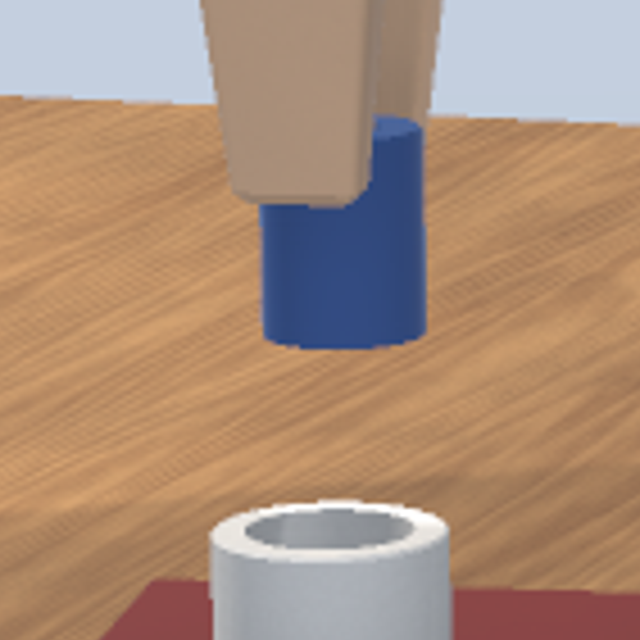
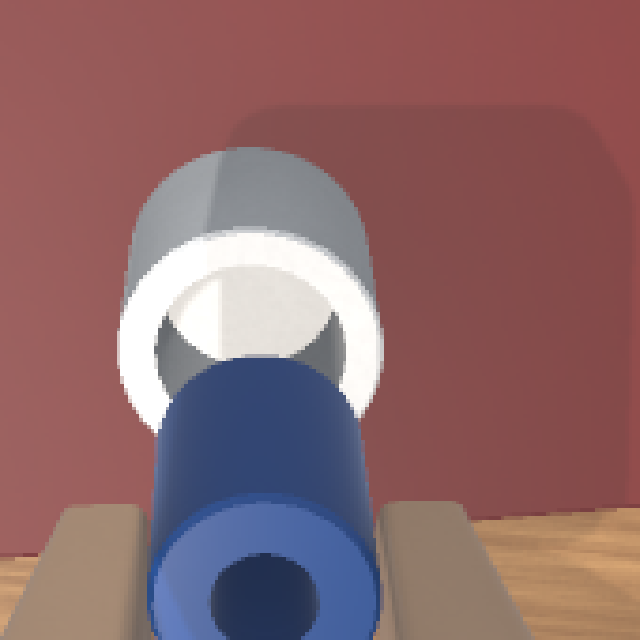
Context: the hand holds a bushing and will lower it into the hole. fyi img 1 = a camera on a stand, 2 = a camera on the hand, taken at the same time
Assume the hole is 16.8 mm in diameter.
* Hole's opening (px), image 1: (329, 529)
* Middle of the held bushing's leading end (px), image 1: (344, 332)
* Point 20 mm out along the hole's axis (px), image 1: (326, 329)
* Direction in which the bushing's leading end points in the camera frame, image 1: [0.04, 0.96, 0.27]
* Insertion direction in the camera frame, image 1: [0.03, 0.96, 0.27]
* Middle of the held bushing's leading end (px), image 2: (259, 449)
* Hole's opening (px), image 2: (250, 353)
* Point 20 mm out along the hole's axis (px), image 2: (252, 473)
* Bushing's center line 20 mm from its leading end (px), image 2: (264, 602)
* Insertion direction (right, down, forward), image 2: [0.01, -0.24, 0.97]
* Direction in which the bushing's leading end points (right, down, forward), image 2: [0.01, -0.24, 0.97]
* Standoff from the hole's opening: 19.9 mm
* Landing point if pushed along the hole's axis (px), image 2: (257, 332)
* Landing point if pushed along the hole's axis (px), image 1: (348, 531)
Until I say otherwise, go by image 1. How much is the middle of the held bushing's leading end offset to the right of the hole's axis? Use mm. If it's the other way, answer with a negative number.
1.8
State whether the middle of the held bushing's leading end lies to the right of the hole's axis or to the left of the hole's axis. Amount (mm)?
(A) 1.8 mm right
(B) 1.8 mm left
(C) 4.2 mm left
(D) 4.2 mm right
A
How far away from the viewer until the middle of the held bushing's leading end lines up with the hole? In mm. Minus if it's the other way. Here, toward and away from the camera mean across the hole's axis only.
1.1
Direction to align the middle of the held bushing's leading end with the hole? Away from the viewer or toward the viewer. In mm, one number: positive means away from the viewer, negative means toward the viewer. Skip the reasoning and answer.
1.1
